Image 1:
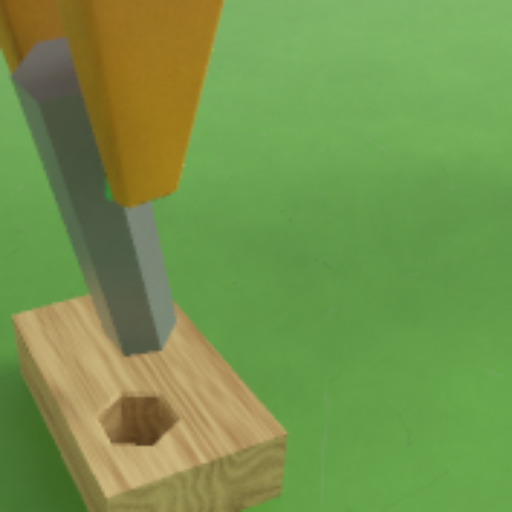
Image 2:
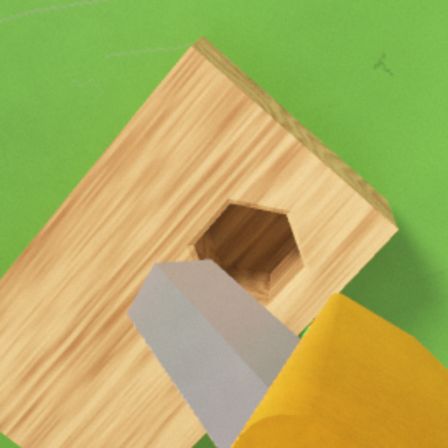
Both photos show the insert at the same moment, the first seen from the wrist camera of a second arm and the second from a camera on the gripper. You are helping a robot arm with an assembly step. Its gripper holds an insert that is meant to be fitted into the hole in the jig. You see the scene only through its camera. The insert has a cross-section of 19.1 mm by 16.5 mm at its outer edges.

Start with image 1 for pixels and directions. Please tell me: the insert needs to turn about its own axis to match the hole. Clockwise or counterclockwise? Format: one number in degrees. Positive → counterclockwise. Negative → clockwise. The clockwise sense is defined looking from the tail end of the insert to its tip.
-9
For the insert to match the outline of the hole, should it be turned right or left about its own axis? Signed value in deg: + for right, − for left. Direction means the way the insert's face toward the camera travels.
-9
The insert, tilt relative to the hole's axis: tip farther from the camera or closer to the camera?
farther
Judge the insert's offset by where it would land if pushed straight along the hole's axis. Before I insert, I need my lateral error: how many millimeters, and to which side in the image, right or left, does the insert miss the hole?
2 mm, right
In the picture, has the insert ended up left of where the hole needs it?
No
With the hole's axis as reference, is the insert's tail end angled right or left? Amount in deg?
left, 8°
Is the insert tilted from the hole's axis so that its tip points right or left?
right
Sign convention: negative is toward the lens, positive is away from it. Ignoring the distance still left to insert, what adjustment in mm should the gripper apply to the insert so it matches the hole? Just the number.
-10
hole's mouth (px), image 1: (135, 417)
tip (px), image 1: (140, 327)
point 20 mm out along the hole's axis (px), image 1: (132, 358)
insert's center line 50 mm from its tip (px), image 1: (100, 191)
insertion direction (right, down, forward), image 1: [0.04, 0.81, 0.58]
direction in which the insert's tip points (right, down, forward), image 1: [0.17, 0.57, 0.80]
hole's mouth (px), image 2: (249, 257)
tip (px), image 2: (183, 309)
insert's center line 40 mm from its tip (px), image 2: (259, 396)
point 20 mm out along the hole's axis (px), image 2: (244, 290)
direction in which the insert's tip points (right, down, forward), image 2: [-0.33, -0.31, 0.89]
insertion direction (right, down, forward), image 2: [0.01, -0.35, 0.94]
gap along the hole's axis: 22 mm
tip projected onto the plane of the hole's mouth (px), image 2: (195, 270)
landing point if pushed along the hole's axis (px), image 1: (143, 391)
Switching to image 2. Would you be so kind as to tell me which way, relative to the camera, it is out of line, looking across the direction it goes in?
Away from the camera
